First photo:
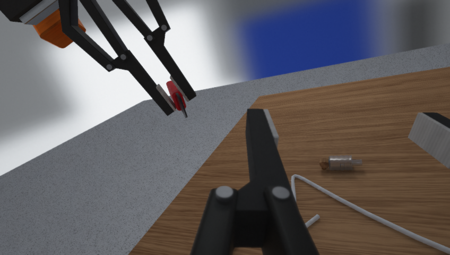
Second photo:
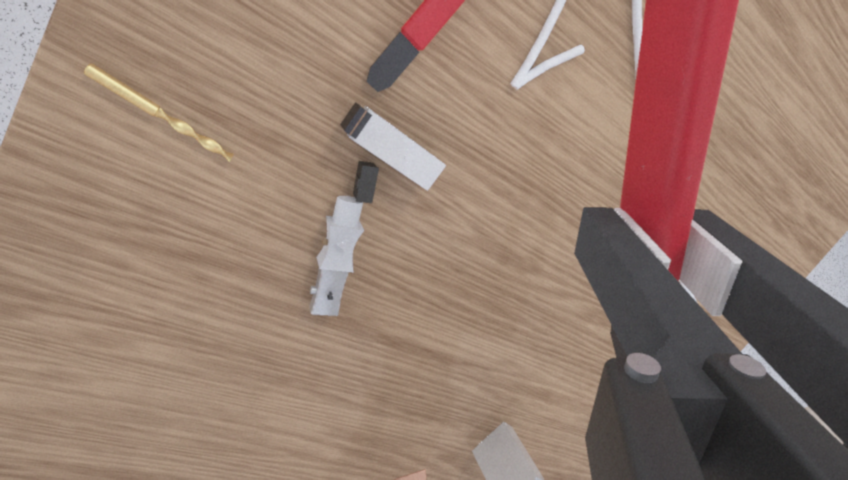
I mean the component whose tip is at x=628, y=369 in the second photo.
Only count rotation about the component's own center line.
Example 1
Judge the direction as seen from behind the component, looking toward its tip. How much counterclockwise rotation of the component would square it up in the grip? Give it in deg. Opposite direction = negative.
-17.9
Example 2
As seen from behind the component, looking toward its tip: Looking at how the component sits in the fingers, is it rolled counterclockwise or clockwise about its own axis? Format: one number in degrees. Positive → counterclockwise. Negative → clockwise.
17.9
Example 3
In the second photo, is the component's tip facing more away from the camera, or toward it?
away
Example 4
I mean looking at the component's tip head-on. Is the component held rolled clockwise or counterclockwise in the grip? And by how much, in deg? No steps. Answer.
clockwise, 17.9°
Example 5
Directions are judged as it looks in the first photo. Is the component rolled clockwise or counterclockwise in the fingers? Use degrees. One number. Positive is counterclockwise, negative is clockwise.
-17.9
